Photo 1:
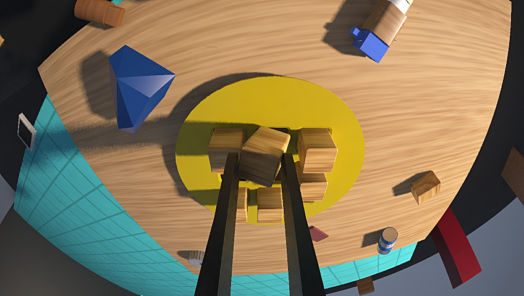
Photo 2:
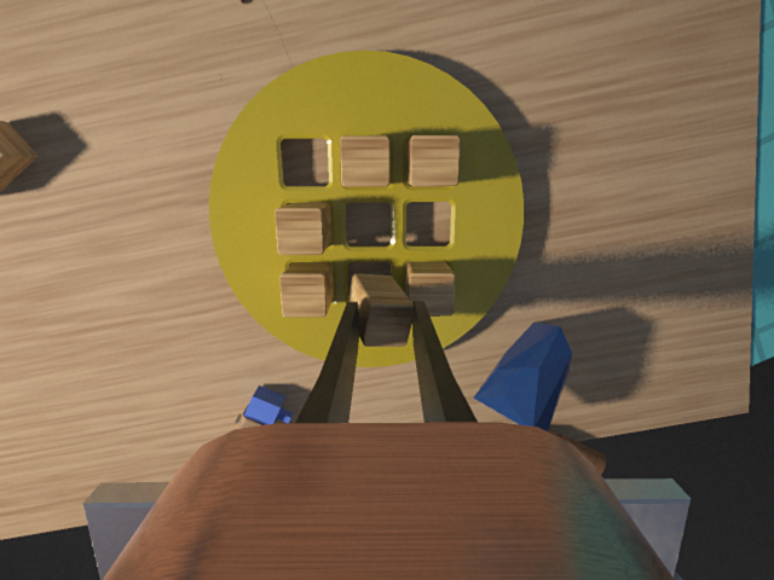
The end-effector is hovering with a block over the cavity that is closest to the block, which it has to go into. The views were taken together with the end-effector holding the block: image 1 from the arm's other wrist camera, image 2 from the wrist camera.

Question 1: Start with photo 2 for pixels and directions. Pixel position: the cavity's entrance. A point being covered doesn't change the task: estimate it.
[369, 283]
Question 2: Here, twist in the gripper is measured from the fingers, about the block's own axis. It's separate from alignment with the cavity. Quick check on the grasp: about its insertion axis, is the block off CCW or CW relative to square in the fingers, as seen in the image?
CW
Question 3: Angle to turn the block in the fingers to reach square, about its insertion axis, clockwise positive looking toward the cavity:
-12°
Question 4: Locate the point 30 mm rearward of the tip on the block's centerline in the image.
[387, 322]
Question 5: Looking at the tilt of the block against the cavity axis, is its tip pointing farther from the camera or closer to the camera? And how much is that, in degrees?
closer, 9 degrees
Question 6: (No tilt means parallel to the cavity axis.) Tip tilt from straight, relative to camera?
9° toward the camera.
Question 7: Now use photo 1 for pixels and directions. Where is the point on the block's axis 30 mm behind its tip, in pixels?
[258, 164]
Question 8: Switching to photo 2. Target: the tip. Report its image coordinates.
[369, 293]
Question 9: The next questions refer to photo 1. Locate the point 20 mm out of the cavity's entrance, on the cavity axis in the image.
[273, 159]
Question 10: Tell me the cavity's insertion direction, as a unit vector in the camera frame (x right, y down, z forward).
[0.00, -0.60, 0.80]
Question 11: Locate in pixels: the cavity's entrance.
[271, 141]
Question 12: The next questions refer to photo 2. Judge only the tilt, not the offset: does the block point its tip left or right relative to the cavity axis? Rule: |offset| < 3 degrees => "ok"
left
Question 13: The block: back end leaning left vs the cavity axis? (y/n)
no
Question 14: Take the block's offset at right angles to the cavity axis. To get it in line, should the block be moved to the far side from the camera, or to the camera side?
To the camera side, 3 mm.
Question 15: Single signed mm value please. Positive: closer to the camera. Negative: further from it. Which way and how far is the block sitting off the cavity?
-3
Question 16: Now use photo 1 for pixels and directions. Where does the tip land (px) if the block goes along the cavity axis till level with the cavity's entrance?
[271, 137]
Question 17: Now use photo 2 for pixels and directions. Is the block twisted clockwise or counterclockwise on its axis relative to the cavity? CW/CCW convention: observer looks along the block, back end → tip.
clockwise
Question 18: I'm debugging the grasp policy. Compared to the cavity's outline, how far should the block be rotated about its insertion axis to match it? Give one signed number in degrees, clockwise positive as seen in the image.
-10°
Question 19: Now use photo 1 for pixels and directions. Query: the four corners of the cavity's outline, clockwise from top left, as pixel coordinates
[255, 128], [288, 128], [286, 154], [256, 154]
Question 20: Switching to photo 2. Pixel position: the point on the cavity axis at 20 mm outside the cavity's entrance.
[367, 294]
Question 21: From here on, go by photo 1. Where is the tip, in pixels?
[272, 143]
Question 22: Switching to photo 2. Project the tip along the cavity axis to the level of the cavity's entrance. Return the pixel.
[369, 289]
